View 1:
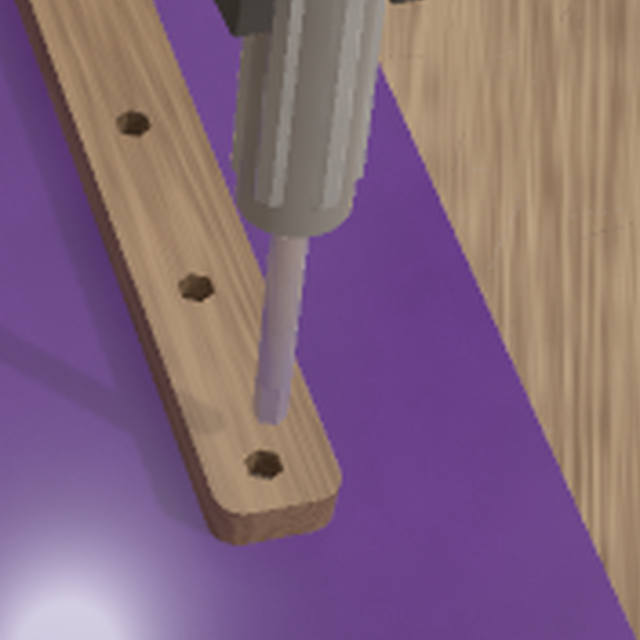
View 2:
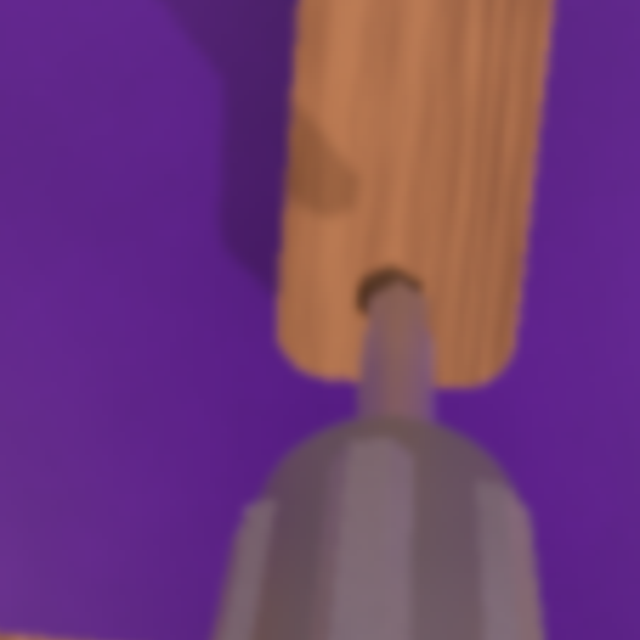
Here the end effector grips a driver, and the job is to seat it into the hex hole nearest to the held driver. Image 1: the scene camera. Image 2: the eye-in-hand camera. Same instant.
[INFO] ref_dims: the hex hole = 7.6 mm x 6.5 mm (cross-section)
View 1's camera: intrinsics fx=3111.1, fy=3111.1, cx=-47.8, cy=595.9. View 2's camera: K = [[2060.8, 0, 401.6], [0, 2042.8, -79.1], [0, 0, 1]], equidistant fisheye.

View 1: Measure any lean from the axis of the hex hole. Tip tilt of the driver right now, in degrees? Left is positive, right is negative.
-3.9°

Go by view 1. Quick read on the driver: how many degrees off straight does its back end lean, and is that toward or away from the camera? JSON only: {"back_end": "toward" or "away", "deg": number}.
{"back_end": "away", "deg": 6.3}

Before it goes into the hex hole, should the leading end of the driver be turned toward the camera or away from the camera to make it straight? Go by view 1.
away

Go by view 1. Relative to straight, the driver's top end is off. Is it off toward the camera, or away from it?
away

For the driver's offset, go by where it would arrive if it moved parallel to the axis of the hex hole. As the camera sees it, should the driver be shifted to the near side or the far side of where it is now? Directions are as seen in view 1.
the near side
